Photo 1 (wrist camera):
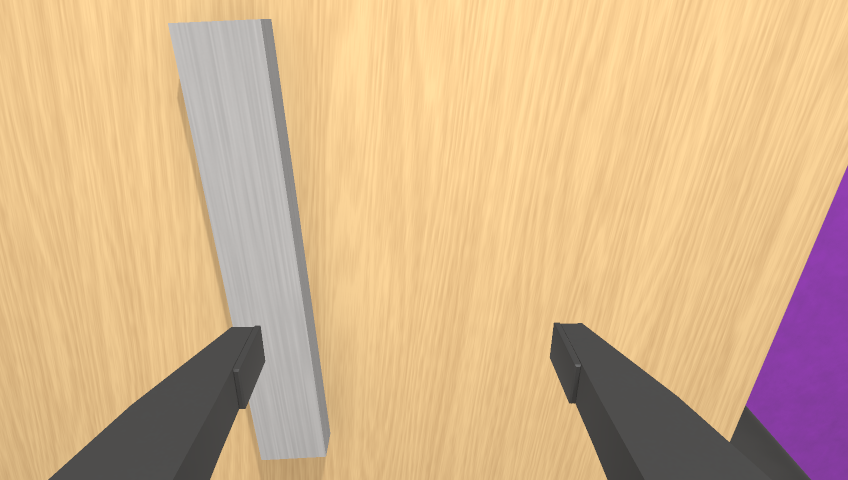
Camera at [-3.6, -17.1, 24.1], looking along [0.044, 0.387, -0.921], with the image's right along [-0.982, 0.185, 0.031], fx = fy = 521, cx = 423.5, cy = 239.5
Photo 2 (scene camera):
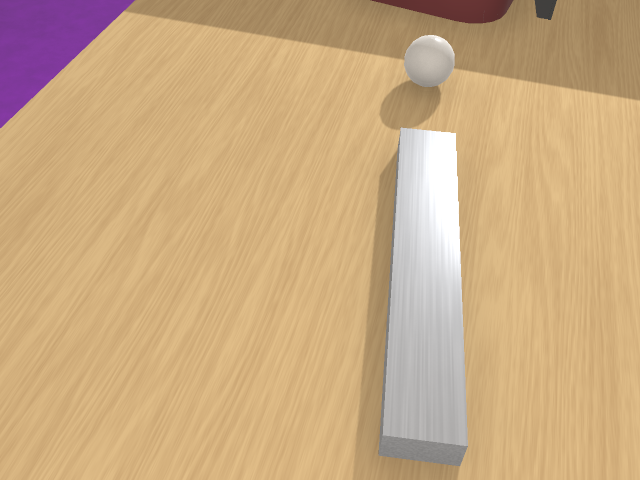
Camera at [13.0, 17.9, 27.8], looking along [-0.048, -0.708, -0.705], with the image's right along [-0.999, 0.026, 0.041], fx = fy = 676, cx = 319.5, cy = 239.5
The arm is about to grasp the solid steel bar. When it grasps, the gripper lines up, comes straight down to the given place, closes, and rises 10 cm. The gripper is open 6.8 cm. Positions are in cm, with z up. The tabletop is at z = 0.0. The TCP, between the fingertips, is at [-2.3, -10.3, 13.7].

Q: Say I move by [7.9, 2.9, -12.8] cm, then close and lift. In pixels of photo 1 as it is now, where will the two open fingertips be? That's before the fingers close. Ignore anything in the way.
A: [191, 270] and [331, 269]

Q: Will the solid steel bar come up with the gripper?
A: Yes

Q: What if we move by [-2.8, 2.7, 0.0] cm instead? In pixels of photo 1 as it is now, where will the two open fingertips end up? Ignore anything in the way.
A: [401, 411] and [667, 407]

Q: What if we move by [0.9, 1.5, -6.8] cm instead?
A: [300, 276] and [485, 274]

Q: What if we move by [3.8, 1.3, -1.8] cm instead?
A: [161, 369] and [404, 366]

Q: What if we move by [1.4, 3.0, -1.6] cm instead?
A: [263, 405] and [499, 401]
